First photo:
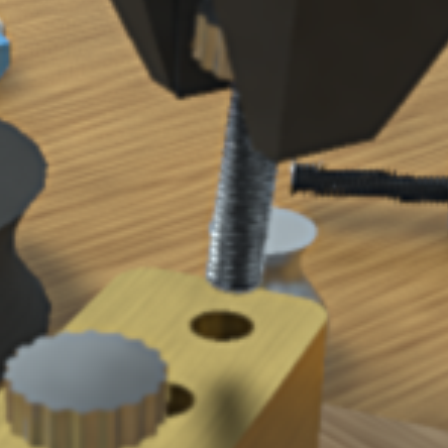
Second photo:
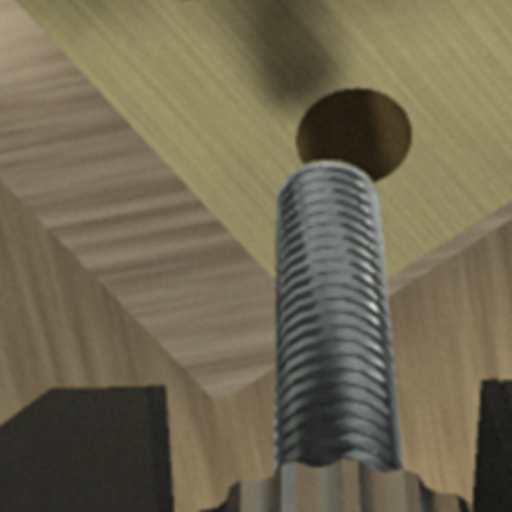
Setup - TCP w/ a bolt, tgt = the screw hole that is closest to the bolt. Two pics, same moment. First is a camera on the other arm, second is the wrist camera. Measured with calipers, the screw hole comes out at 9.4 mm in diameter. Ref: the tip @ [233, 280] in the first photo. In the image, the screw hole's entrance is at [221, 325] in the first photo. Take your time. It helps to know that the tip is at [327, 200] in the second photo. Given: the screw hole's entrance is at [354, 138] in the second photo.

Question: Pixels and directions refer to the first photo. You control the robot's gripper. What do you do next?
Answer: Tilt the bolt's back end 5 deg left and 4 deg away from the camera, pivoting on its tip. Move the bolt 1.4 mm left and 3.1 mm away from the camera. Then push it straight in.
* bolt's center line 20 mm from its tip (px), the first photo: [250, 155]
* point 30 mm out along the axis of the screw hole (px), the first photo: [228, 133]
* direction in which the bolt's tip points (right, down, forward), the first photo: [-0.15, 0.87, 0.46]
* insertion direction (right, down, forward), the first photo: [-0.06, 0.91, 0.40]
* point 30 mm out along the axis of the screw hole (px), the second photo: [425, 405]
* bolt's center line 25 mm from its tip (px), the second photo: [338, 457]
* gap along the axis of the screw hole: 8.9 mm
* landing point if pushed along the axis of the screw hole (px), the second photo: [312, 134]
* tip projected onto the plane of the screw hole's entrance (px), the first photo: [231, 336]
